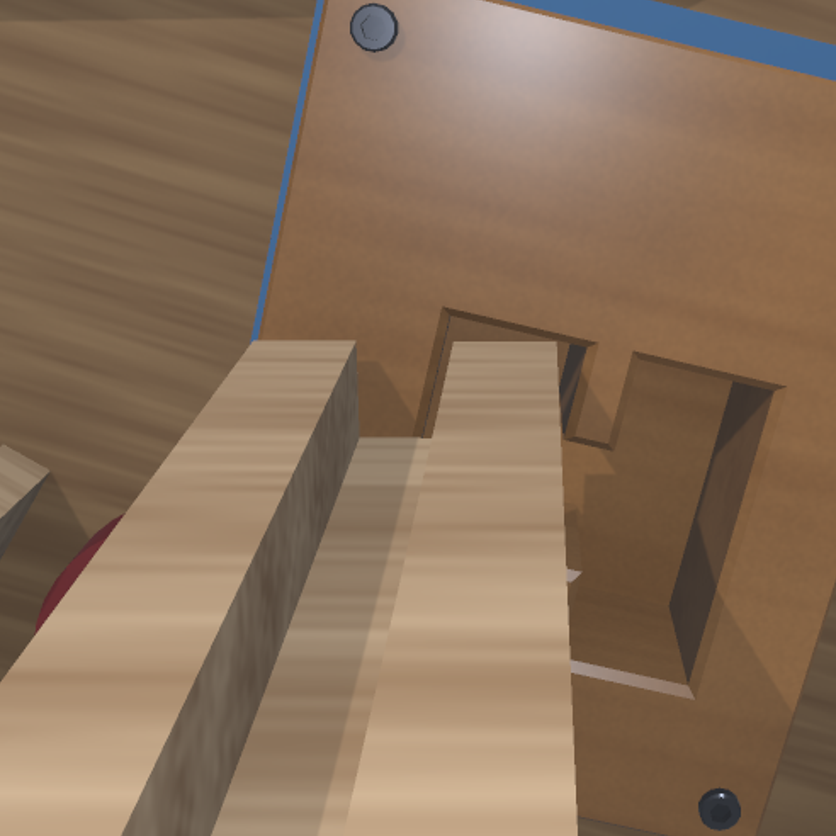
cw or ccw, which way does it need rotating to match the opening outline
cw
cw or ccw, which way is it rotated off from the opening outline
ccw
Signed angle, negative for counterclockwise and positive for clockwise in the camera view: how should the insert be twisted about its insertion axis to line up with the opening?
13°
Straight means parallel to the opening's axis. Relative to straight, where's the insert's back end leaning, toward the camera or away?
It's leaning away from the camera.
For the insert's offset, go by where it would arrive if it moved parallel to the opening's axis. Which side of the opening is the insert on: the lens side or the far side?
the lens side
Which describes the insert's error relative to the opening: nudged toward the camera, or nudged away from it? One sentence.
It's nudged toward the camera.
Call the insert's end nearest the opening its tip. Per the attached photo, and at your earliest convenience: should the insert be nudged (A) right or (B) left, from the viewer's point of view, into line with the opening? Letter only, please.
A
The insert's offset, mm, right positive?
-18 mm
